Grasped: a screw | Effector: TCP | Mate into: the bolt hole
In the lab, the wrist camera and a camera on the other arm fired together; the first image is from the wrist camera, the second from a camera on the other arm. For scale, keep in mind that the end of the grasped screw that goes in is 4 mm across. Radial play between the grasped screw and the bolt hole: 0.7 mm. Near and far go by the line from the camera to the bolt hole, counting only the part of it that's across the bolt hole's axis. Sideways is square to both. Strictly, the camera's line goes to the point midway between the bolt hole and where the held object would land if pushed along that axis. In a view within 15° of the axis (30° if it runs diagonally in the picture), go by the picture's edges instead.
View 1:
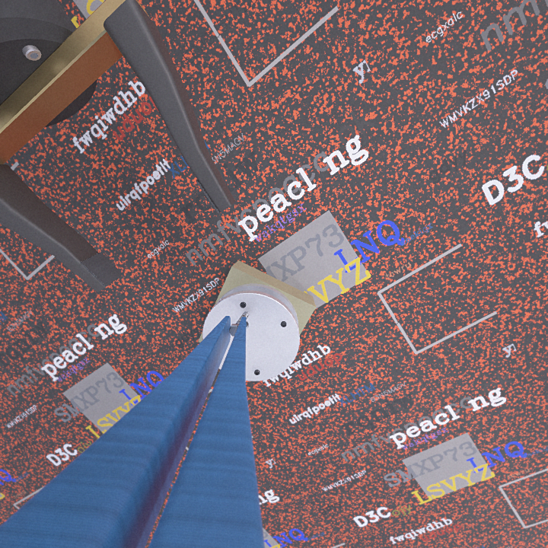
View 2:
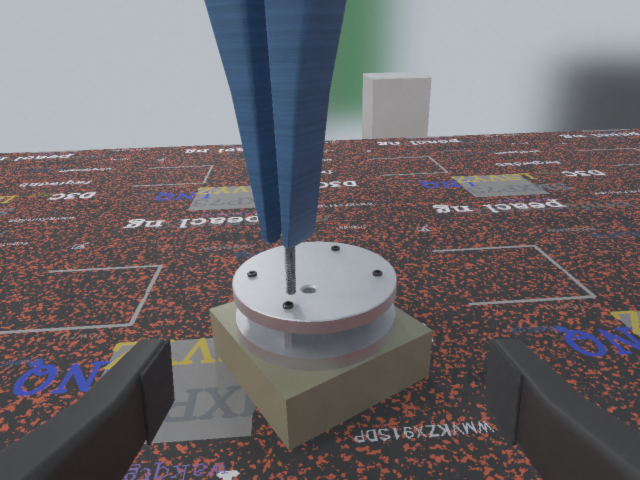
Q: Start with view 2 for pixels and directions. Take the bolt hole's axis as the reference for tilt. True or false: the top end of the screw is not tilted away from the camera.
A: True
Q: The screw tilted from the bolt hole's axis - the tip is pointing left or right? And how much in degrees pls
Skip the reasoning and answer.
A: 2 deg left
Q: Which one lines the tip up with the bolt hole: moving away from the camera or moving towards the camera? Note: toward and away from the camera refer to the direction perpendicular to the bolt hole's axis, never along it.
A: away
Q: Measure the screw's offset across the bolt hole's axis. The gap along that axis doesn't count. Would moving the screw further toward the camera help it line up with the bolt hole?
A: No
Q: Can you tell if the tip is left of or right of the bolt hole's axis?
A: left
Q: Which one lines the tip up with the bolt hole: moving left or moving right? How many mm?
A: 7 mm right
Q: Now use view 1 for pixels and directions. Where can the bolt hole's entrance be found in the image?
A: [243, 324]
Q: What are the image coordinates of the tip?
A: [246, 313]
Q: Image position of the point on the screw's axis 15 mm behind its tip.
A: [239, 323]
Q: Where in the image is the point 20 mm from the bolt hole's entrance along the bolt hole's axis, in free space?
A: [237, 340]
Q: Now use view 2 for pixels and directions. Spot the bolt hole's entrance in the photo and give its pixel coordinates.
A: [309, 289]
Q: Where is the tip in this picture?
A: [290, 292]
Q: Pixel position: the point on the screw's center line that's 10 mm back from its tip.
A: [290, 269]
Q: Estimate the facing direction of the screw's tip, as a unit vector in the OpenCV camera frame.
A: [-0.01, 0.88, 0.48]
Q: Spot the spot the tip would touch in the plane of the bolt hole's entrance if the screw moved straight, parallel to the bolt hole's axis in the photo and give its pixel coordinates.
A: [291, 298]
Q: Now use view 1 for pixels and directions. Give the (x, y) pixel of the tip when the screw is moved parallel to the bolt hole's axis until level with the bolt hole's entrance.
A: [246, 312]
